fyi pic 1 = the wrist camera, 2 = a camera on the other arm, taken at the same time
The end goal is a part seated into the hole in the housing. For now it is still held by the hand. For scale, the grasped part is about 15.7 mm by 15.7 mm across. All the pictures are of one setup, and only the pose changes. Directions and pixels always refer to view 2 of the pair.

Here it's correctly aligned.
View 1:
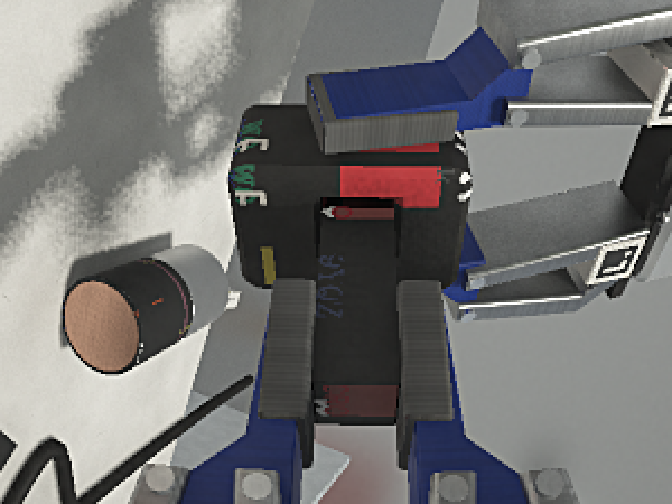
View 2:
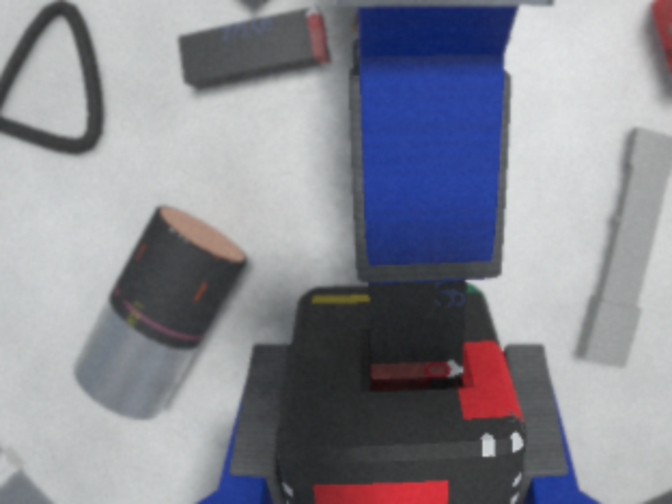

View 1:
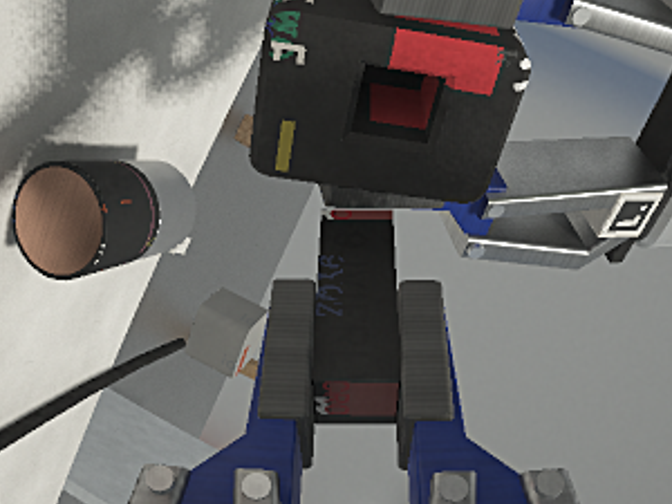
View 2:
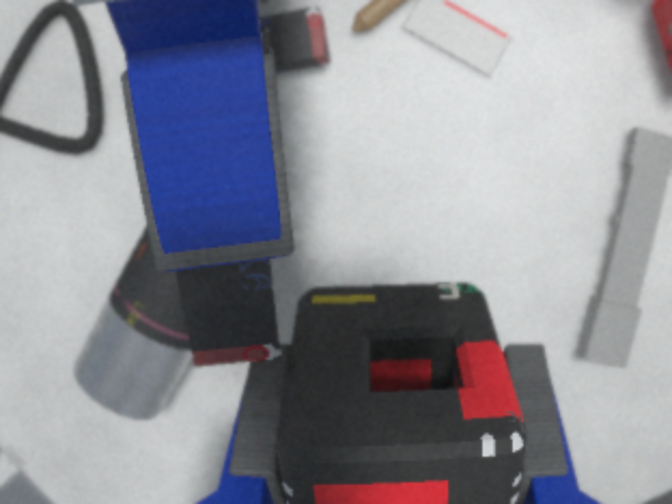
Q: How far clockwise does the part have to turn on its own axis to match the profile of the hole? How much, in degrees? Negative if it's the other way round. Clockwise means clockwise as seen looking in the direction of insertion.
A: 10
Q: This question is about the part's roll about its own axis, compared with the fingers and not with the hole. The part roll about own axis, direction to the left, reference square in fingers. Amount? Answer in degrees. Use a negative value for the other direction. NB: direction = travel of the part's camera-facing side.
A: 0
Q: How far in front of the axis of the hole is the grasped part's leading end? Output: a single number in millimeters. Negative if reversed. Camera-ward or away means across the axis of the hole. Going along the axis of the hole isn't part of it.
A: -5.6
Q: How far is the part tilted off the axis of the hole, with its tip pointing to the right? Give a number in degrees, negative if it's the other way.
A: 0
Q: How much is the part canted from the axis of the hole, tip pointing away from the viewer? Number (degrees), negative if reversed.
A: 0
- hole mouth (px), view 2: [414, 357]
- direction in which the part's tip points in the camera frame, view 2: [0.01, 0.92, 0.40]
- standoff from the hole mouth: 3.0 mm

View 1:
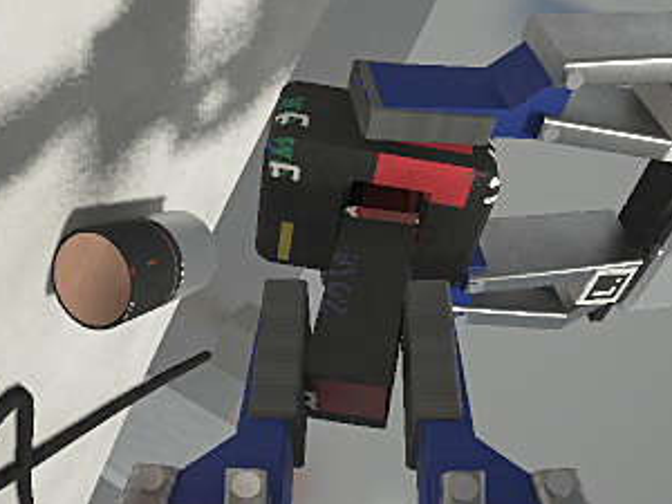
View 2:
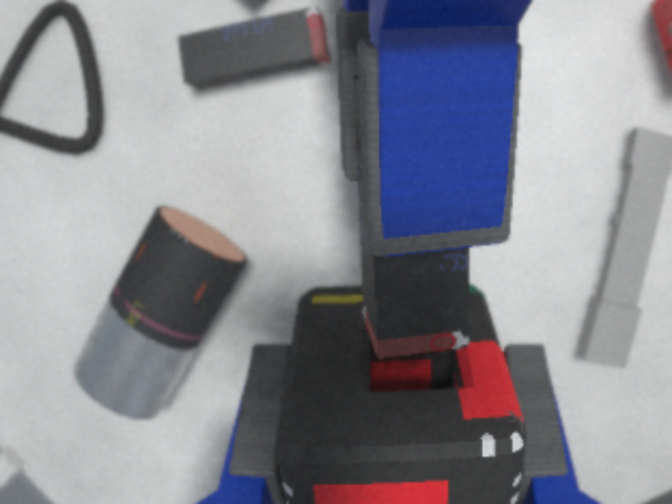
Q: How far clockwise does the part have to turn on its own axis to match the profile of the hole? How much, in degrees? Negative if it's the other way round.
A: 9
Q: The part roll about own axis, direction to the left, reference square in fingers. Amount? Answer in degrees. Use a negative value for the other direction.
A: 0
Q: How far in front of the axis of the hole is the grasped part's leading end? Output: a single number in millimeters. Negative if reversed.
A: 0.2
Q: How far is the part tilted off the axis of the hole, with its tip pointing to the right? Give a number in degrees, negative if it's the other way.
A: 1
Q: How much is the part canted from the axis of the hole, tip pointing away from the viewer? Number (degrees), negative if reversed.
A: -6
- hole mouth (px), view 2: [414, 357]
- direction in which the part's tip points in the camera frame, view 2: [0.02, 0.96, 0.29]
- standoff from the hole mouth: 5.4 mm

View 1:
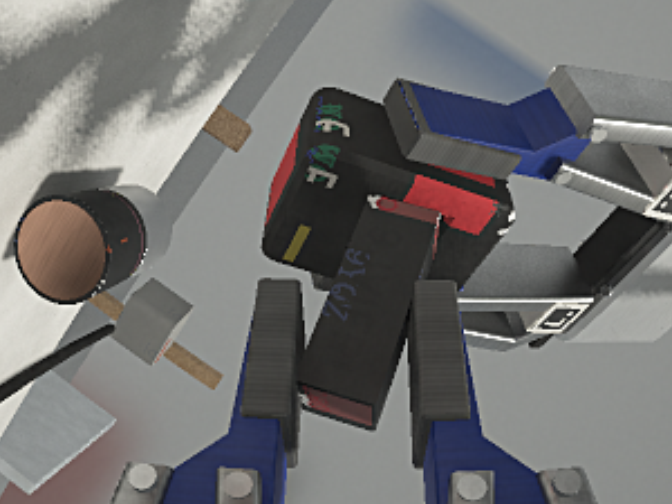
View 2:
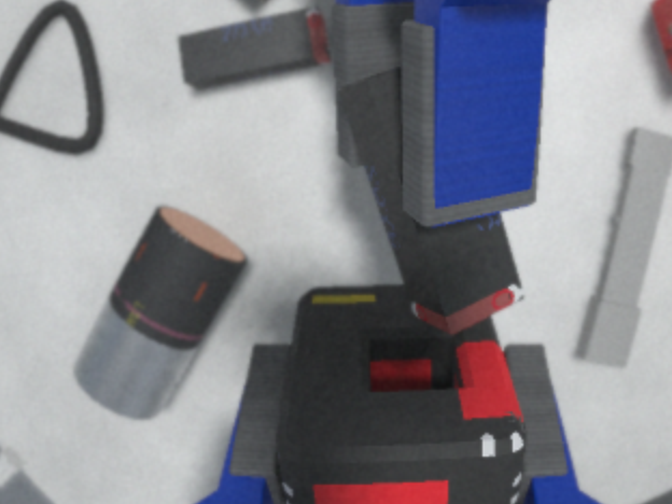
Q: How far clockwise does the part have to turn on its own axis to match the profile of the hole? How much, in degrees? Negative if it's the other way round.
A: 23
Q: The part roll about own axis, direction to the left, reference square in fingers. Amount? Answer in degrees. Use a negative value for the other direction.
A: -2
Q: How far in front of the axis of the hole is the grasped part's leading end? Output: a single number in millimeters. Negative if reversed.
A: -5.3
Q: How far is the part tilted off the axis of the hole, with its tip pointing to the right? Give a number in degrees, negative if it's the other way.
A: 18
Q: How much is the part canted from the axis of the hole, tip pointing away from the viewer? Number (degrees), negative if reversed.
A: -11
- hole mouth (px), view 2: [414, 357]
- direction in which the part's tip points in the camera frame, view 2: [0.31, 0.93, 0.18]
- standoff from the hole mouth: 7.5 mm
